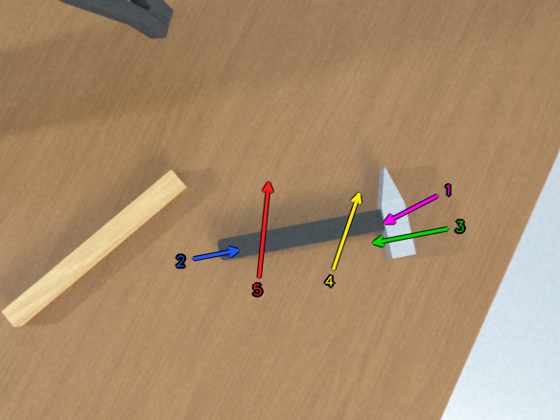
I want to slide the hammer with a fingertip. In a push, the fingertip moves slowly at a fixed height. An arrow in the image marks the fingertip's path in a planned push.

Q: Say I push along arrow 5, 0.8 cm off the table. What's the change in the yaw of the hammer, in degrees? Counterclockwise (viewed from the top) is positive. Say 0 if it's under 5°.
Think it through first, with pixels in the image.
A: The push goes from (259, 276) to (268, 183).
In the image, it goes mostly up.
The center of mass is at (383, 222).
The push's line passes left of the center of mass.
Pushing up, left of the center of mass, turns it clockwise.
Answer: -37
